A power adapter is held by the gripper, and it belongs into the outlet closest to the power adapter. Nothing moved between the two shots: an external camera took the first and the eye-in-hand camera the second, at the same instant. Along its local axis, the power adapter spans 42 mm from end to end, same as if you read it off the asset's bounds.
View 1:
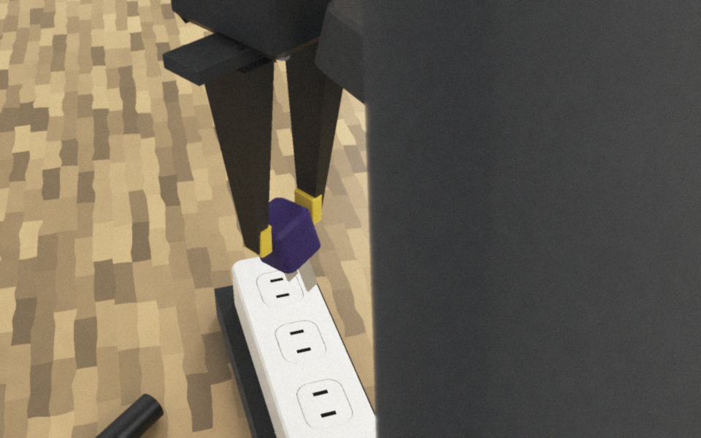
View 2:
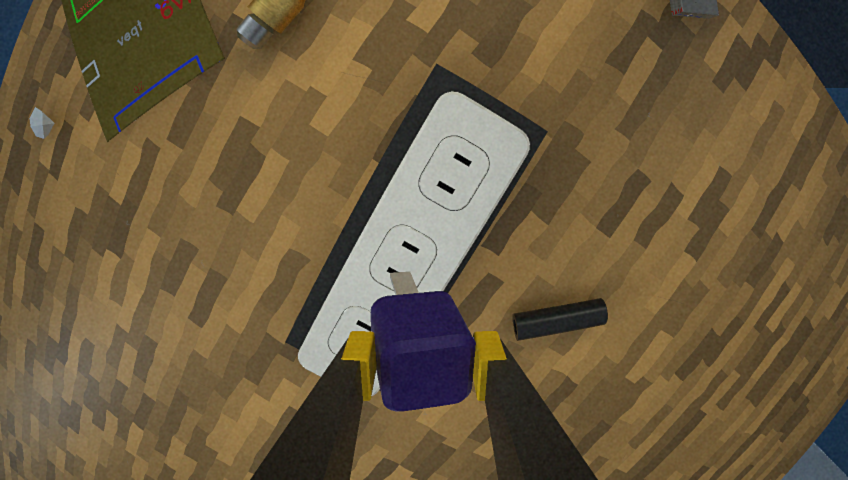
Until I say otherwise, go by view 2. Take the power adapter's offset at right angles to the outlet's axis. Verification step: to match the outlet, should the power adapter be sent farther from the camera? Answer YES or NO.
YES
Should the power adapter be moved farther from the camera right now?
Yes
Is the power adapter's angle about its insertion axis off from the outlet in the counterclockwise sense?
Yes.
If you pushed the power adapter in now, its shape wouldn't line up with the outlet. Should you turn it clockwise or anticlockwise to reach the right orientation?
Turn it clockwise.
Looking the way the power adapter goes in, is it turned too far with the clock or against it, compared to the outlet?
Against it
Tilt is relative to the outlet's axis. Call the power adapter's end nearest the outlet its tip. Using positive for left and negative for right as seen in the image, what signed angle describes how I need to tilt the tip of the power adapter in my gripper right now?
-13.5°
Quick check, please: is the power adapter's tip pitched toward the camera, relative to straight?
Yes
